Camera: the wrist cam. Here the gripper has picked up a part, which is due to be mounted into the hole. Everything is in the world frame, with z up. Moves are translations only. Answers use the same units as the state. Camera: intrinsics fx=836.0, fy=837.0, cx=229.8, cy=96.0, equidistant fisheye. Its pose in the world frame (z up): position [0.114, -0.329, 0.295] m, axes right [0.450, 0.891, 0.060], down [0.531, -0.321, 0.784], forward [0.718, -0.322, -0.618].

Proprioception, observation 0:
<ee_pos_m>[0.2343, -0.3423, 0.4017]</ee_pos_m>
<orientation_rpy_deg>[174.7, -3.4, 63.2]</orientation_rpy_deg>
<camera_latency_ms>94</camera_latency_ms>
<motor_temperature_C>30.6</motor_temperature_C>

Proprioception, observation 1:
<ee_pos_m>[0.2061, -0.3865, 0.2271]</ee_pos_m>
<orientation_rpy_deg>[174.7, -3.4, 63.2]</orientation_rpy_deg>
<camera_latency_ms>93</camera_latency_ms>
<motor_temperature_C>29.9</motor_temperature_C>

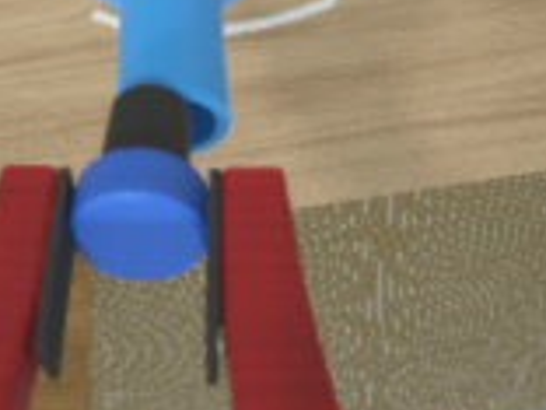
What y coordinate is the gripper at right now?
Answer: -0.3865
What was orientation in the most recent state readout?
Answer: [174.7, -3.4, 63.2]
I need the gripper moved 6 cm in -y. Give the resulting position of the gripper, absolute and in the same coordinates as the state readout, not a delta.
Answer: [0.2061, -0.4465, 0.2271]
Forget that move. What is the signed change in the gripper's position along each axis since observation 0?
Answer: [-0.0282, -0.0442, -0.1746]
